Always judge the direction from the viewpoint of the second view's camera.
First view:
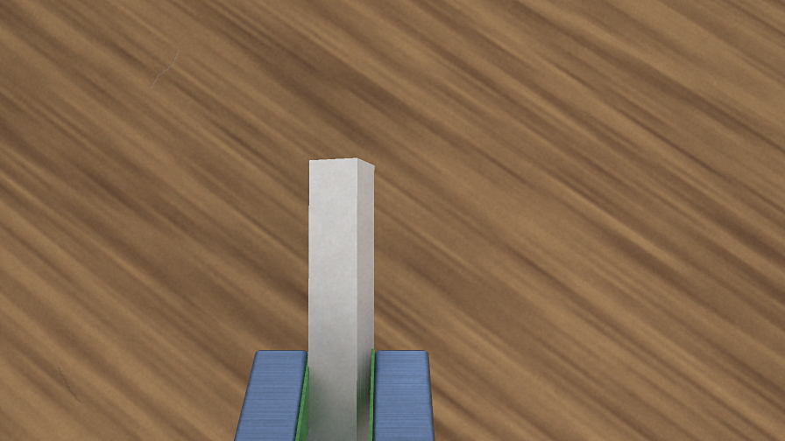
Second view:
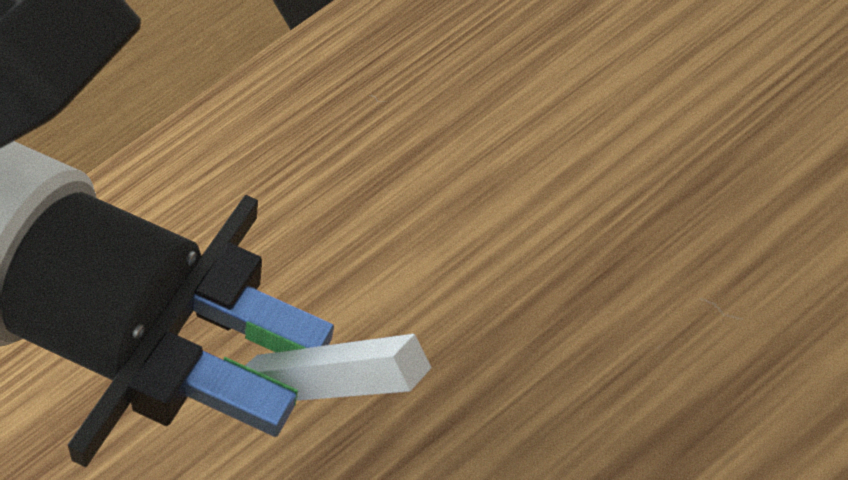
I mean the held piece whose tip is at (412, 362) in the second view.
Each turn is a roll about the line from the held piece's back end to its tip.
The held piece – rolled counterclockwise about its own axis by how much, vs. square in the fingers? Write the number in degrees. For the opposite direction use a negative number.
-17
